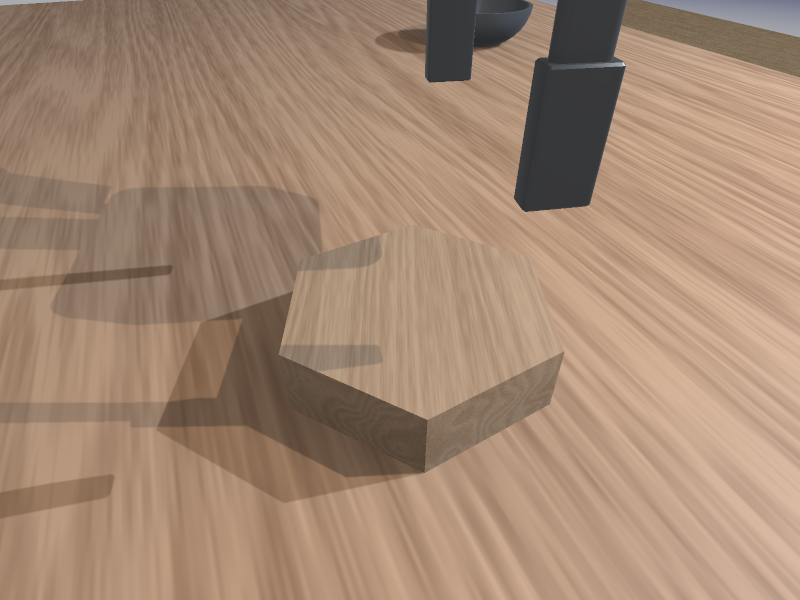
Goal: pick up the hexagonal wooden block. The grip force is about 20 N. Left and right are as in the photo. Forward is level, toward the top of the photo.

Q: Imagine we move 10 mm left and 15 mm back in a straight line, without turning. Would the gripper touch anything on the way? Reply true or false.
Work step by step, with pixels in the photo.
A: Path of the gripper's tip: (487, 126) to (455, 149)
Height above the table: 67 mm to 67 mm
Nothing is in the way.
Answer: false
